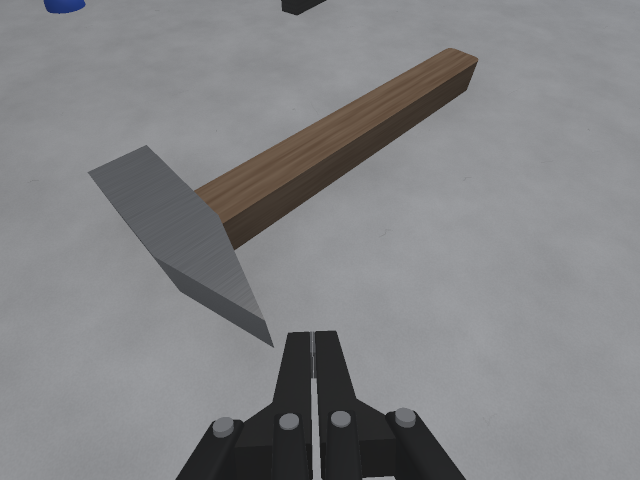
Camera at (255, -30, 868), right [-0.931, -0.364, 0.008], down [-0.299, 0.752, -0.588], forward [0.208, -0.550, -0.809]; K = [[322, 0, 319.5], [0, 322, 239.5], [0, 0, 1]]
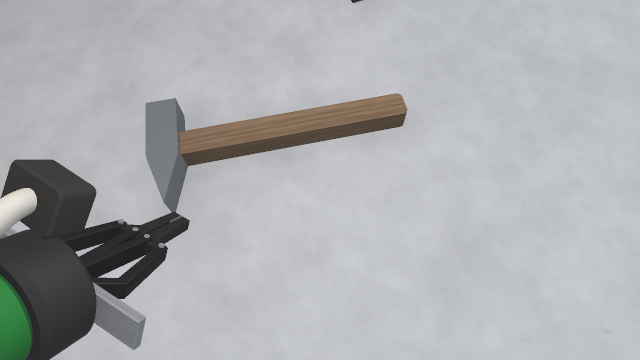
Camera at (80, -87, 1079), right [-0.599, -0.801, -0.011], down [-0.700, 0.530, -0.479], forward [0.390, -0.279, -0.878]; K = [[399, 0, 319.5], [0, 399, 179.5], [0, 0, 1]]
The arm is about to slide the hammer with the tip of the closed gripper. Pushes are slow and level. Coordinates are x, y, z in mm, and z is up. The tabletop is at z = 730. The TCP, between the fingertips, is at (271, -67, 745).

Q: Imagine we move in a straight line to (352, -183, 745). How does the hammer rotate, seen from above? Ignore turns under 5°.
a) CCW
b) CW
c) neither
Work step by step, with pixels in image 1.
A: The push goes from (312, 343) to (263, 126).
In image 1, it goes mostly up.
The center of mass is at (204, 215).
The push's line passes right of the center of mass.
Pushing up, right of the center of mass, turns it counterclockwise.
Answer: a
